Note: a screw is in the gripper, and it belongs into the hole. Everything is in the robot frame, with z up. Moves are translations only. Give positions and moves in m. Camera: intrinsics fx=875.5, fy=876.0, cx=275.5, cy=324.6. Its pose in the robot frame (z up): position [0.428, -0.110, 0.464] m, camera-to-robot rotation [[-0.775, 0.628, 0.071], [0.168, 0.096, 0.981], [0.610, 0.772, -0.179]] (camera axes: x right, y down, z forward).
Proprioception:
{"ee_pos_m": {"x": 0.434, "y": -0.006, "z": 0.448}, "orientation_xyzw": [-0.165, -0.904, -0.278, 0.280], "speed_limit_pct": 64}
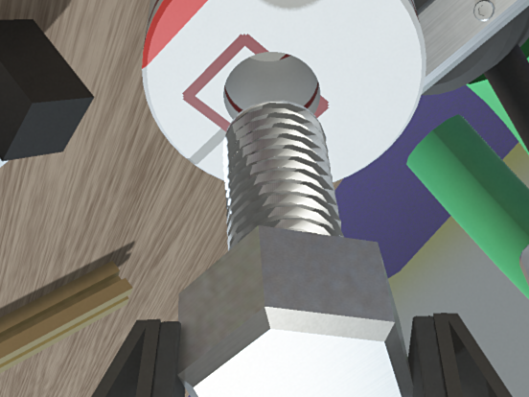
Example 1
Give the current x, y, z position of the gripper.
{"x": 0.434, "y": -0.006, "z": 0.448}

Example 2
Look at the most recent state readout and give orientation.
[-0.165, -0.904, -0.278, 0.280]

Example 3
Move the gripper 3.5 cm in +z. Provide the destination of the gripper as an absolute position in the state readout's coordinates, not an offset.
{"x": 0.434, "y": -0.006, "z": 0.483}
